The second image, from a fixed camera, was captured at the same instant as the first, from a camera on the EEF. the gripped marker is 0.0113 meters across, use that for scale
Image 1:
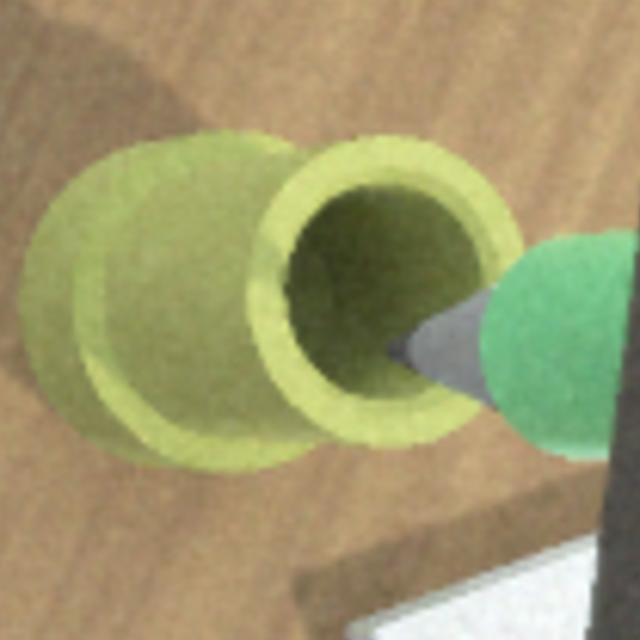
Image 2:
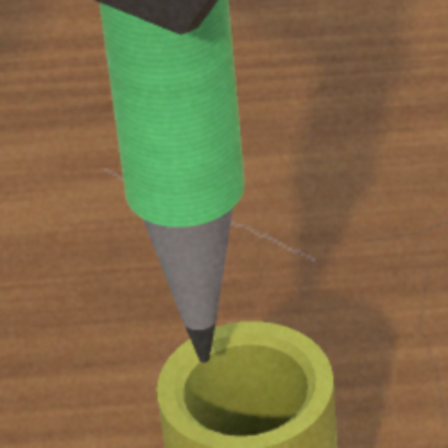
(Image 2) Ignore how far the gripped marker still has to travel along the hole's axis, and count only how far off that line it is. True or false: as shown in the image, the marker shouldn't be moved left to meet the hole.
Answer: True

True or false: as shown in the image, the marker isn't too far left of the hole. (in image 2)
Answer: False
